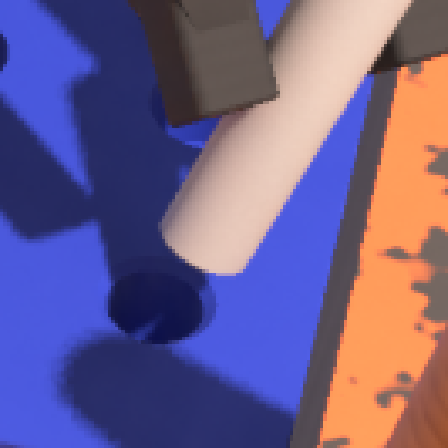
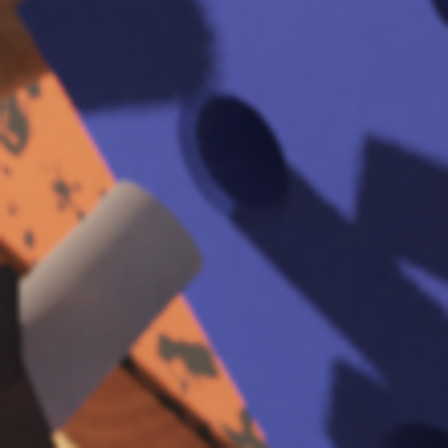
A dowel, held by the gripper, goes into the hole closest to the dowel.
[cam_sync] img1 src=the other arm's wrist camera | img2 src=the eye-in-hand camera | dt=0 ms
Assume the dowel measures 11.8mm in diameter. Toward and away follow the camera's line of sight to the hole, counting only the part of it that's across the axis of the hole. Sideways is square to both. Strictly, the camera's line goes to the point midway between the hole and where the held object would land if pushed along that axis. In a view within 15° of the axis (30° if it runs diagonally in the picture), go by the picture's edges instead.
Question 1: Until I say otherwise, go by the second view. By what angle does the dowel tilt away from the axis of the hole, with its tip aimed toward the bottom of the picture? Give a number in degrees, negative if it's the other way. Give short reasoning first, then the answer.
Tip at (158, 227)
10 mm back along its center line: (91, 298)
If it were straight, that would be at (87, 270)
The difference has a component of 27.4 px toward the bottom of the picture
At about 10.89 px/mm, that's 27.4 / 10.89 = 2.5 mm
Its tail end leans asin(2.5 / 10) = 14° that way, so its tip points toward the top of the picture
So: -14

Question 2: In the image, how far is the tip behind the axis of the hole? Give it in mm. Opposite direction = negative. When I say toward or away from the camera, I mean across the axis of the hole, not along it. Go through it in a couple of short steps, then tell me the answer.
The second view: tip at (158, 227), hole at (231, 157)
The first view: tip at (203, 243), hole at (156, 299)
Let g be the gap along the axis, d the offset away from the second view's camera, and s the offset downward in the second view
s ≈ 2.2 mm
In the second view it looks 10.0 mm out along the axis: 0.76 g + 0.65 d - 0.01 s = 10.0
In the first view it looks 4.4 mm across the axis (right is positive): 0.99 d + 0.1 s = 4.4
Solving: g = 9.6 mm, d = 4.2 mm
So: 4.2

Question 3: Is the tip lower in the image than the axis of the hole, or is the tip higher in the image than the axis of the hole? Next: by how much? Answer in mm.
Lower, 2.2 mm

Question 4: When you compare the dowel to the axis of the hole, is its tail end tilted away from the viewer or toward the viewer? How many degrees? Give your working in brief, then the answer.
If it were straight, the dowel would be seen about 53° from end-on
It's seen about 70° from end-on
Its tail end leans 70 - 53 = 17° away from the viewer, so its tip points toward the viewer
So: Away, 17°
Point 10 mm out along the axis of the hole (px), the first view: (166, 244)
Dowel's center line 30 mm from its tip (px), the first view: (321, 47)
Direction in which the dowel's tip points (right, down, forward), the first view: [-0.35, 0.71, 0.61]
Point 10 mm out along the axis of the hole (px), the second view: (165, 195)
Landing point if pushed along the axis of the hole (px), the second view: (220, 189)
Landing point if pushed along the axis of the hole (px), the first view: (192, 295)

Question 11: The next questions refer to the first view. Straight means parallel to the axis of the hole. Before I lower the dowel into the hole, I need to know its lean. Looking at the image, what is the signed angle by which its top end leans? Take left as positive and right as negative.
-17°

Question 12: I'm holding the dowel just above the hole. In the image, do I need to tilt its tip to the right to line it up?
Yes

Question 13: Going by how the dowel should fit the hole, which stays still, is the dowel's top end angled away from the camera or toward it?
The top end is angled 14 degrees away from the camera.

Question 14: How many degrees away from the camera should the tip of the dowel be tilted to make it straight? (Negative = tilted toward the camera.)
14°

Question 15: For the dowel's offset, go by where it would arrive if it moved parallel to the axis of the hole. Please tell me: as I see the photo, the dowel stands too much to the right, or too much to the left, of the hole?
Too much to the right

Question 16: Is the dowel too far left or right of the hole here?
right
